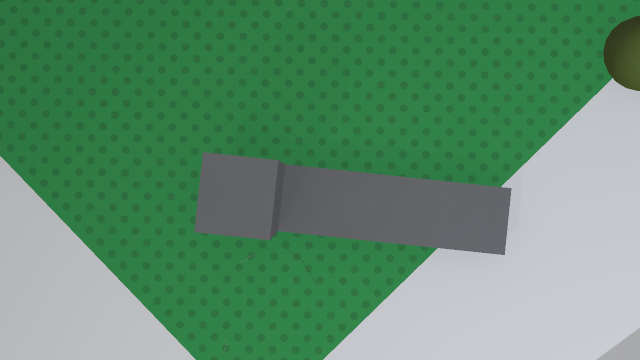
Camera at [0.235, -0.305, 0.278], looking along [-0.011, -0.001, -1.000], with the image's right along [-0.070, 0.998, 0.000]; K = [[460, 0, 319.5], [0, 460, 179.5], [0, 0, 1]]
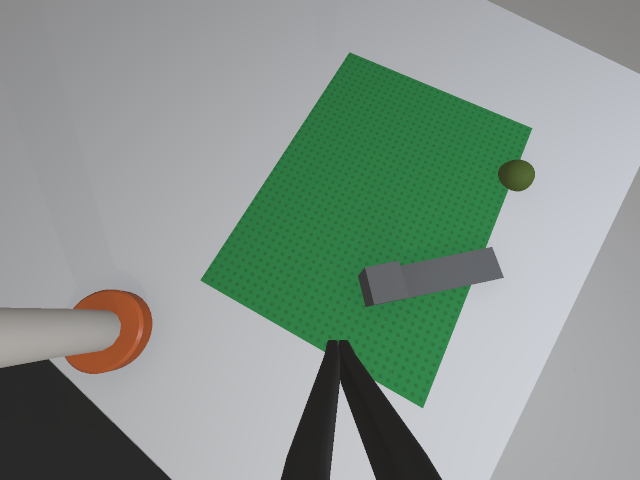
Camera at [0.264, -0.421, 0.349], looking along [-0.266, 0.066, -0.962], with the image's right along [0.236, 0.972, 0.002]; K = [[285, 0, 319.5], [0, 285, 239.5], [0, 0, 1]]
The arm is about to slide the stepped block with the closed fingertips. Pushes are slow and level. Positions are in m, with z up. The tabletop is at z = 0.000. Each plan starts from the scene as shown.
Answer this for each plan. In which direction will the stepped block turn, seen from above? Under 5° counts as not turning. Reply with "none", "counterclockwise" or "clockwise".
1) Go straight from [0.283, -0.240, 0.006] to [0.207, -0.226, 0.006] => counterclockwise
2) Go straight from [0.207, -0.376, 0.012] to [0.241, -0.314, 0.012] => counterclockwise
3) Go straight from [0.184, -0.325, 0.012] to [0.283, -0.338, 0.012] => counterclockwise
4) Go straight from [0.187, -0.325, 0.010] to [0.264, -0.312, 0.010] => counterclockwise
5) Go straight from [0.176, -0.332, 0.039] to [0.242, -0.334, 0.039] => counterclockwise
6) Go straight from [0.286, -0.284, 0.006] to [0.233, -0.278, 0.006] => counterclockwise
